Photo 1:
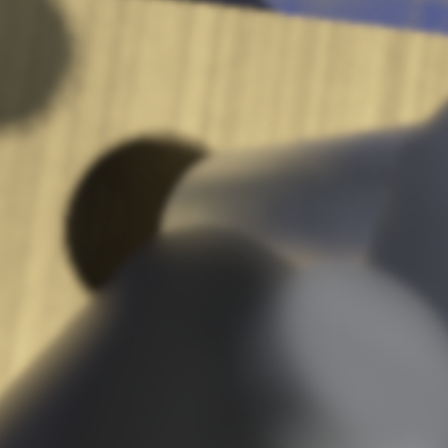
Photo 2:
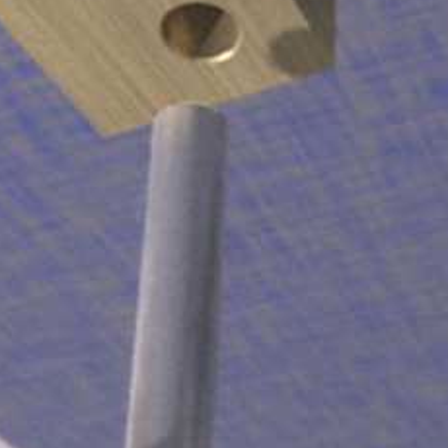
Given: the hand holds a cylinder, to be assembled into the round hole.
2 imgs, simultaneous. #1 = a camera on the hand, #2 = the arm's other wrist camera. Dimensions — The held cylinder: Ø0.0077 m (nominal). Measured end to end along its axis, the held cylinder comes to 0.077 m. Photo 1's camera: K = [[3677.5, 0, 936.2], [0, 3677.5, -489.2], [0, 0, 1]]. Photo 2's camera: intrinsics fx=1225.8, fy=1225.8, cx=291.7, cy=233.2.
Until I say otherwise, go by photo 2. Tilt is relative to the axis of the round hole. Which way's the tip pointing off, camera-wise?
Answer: Toward the camera.
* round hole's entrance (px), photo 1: (154, 225)
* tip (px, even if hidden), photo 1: (237, 235)
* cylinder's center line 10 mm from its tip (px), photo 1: (319, 227)
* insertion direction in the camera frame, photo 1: [-0.49, 0.13, 0.86]
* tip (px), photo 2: (192, 118)
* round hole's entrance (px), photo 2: (200, 33)
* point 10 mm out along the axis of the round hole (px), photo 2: (193, 103)
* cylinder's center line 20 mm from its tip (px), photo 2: (181, 290)
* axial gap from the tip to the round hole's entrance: 12.1 mm
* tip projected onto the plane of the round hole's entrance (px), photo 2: (200, 33)
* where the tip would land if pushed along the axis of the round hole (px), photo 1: (154, 225)
